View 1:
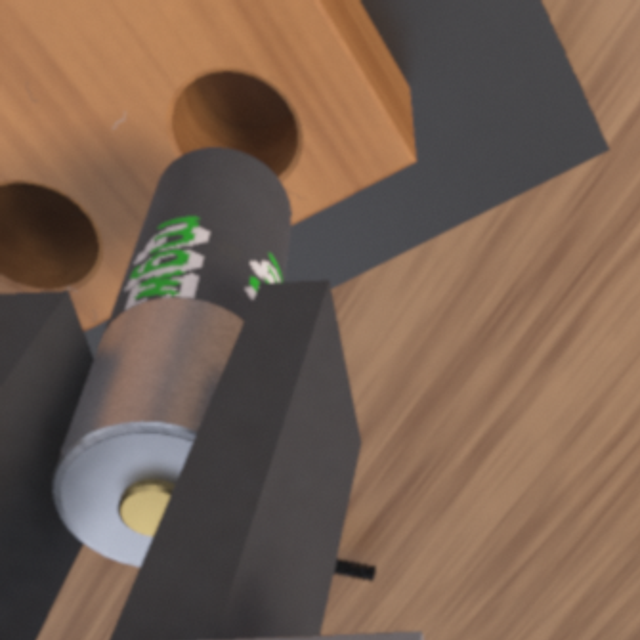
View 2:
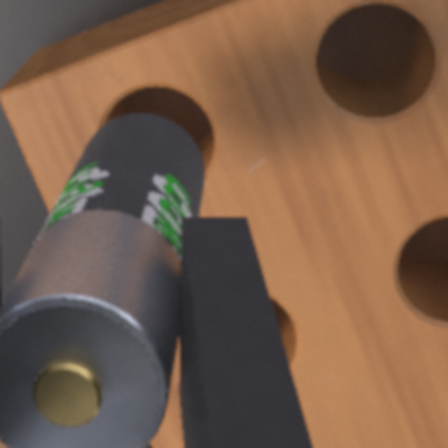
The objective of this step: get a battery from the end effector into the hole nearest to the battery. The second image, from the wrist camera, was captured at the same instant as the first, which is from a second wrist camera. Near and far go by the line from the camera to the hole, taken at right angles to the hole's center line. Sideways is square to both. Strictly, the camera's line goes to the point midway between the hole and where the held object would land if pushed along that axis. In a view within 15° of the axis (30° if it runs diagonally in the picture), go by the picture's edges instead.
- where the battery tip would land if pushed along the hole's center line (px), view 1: (239, 146)
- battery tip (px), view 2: (142, 172)
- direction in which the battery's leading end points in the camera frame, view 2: [0.12, -0.21, 0.97]
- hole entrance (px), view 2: (157, 142)
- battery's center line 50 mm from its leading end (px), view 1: (156, 502)
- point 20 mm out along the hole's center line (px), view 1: (218, 204)
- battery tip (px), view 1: (224, 208)
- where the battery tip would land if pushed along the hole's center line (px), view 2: (157, 130)
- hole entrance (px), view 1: (235, 133)

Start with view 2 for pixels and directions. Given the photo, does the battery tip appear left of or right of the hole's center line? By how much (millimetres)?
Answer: left, 0.5 mm

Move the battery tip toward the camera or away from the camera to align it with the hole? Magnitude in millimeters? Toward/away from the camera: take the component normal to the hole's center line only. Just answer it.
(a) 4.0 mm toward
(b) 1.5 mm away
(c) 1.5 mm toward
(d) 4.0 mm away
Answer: b

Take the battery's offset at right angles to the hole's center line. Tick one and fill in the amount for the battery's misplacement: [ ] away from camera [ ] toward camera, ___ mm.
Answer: Toward camera, 1.5 mm
